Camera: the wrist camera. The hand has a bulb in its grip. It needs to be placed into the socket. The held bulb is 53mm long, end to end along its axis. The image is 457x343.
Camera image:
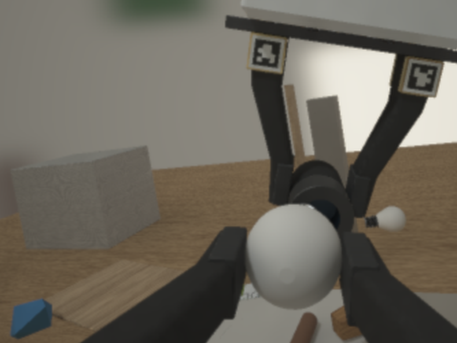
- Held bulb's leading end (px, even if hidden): (303, 221)
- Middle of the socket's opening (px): (320, 218)
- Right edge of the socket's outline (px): (340, 217)
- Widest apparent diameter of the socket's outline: 40 px
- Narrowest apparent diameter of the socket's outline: 38 px
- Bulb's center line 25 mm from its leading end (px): (297, 242)
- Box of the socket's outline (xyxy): [300, 199, 340, 237]
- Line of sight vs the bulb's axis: 17°
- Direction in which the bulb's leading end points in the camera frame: [0.13, 0.01, 0.99]
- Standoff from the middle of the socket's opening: 4.9 mm
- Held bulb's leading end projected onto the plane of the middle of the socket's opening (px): (303, 217)
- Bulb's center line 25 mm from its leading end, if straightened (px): (303, 248)
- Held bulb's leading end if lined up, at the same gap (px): (321, 223)
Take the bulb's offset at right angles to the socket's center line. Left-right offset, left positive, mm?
7.8 mm
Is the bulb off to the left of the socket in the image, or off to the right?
It's off to the left.
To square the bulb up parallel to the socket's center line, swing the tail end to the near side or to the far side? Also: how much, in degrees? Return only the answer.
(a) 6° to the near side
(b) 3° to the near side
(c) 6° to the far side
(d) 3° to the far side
c
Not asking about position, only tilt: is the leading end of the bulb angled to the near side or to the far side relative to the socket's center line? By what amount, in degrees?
Far side, 6°
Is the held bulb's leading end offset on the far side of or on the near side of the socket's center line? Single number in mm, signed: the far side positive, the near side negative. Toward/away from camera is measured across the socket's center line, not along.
-1.1
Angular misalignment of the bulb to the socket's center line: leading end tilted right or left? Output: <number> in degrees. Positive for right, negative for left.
+5
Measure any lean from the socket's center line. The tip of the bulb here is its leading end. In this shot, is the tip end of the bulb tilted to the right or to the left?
It's tilted to the right.
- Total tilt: 8°
